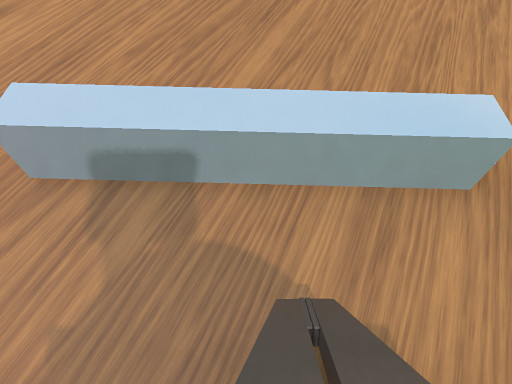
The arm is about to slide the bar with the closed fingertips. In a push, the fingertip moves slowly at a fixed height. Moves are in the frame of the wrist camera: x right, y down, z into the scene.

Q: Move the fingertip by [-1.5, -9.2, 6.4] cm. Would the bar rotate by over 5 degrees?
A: Yes

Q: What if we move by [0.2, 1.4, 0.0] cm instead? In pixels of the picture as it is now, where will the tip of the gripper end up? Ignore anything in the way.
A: [311, 352]
